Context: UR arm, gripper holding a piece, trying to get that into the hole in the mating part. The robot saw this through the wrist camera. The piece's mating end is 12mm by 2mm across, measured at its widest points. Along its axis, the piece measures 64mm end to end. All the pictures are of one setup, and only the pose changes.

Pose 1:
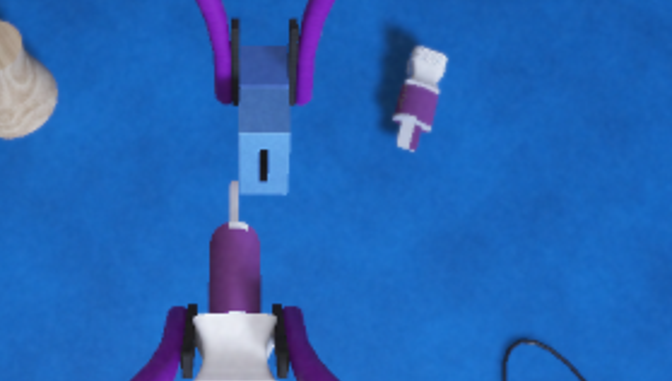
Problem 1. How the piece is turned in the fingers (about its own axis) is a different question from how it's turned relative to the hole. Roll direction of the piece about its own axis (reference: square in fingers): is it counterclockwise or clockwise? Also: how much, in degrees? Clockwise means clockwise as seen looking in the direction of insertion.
0°
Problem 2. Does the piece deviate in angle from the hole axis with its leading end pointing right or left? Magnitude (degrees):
2° left
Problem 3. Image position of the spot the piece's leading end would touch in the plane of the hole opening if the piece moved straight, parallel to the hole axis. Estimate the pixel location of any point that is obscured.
(235, 170)
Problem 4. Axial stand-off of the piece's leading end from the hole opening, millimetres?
7.6 mm

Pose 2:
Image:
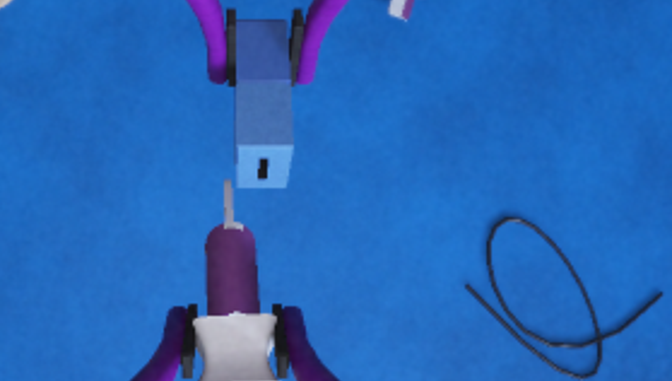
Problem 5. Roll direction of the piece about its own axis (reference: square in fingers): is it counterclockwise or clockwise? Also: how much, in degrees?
0°
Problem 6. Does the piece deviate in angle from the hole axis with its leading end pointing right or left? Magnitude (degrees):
3° left
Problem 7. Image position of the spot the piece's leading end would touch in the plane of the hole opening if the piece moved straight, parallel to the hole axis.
(227, 185)
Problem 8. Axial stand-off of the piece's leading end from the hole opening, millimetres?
1.7 mm

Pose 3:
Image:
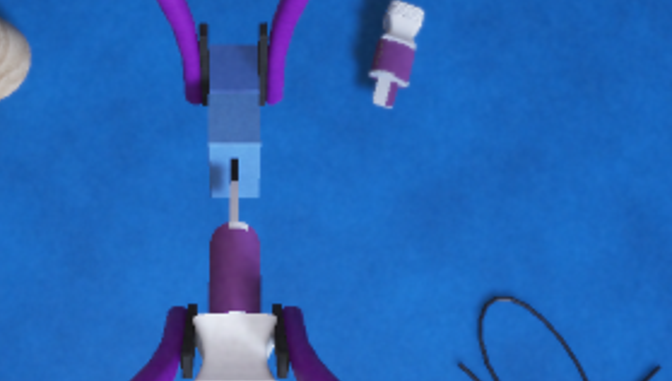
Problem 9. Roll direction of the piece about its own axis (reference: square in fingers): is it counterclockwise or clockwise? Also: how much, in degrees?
0°
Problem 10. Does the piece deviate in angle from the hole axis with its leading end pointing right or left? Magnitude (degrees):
0°
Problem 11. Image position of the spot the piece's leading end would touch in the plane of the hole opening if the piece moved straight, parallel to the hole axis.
(234, 173)
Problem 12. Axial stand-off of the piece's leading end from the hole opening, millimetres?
6.1 mm

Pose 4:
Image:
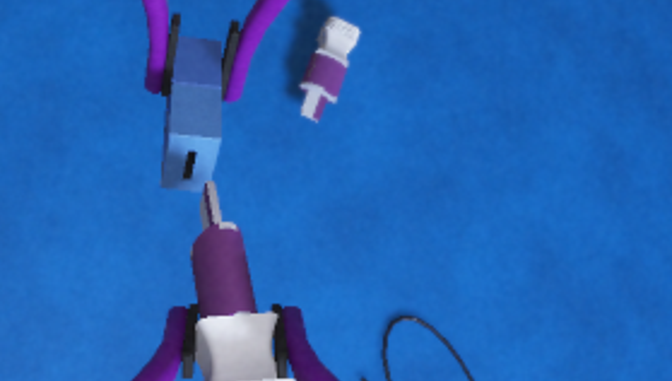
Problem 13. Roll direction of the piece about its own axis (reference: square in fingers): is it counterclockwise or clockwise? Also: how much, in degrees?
11° clockwise
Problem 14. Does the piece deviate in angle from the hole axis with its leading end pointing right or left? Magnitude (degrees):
10° left
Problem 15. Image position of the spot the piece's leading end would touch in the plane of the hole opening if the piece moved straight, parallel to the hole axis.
(206, 166)
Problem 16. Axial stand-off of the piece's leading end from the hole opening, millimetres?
8.2 mm

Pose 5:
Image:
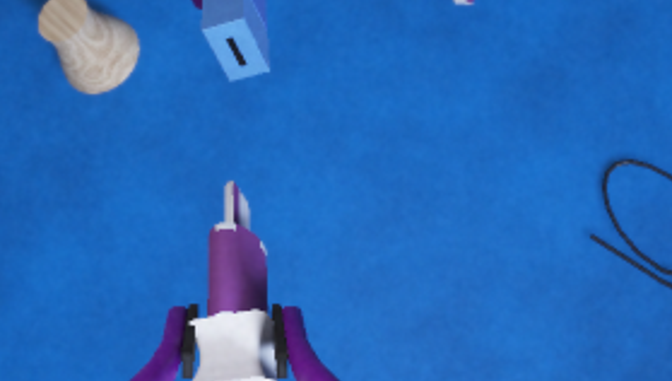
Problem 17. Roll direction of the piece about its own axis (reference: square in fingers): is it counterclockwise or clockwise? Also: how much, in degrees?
20° counterclockwise
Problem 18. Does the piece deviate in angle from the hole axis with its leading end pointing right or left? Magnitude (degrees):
0°
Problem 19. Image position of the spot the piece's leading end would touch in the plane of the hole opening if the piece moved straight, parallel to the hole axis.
(236, 51)
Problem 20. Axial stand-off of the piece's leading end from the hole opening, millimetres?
51.0 mm

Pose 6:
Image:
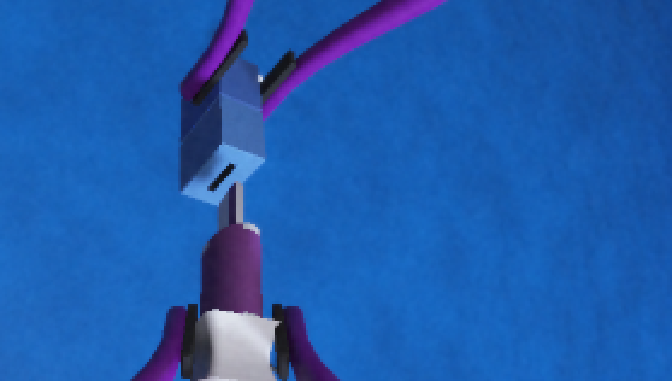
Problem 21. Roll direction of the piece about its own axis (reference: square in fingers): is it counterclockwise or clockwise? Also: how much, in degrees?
23° clockwise
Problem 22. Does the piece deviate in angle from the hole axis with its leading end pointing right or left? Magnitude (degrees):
2° right
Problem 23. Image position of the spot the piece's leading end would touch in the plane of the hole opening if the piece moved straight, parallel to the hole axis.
(229, 169)
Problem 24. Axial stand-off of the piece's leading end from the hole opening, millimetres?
7.5 mm

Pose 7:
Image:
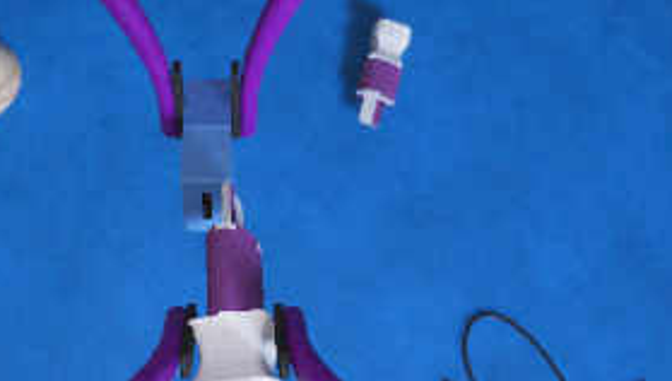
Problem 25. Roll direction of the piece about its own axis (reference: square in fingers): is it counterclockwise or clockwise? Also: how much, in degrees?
15° counterclockwise
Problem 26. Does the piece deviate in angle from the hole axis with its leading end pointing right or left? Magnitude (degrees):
2° left
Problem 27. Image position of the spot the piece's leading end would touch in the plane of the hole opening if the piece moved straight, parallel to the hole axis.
(232, 186)
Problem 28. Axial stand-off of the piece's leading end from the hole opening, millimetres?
1.9 mm

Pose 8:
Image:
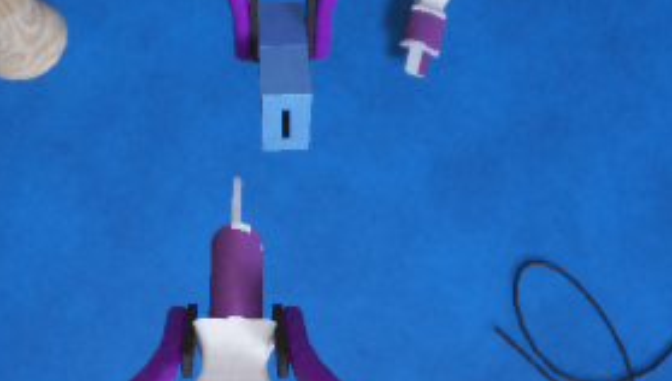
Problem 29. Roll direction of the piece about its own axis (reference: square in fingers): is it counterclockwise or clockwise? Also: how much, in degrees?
0°
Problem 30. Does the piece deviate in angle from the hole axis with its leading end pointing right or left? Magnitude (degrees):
1° right
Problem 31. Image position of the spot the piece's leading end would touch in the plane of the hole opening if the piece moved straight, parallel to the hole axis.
(237, 125)
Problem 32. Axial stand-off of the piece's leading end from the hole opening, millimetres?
20.4 mm
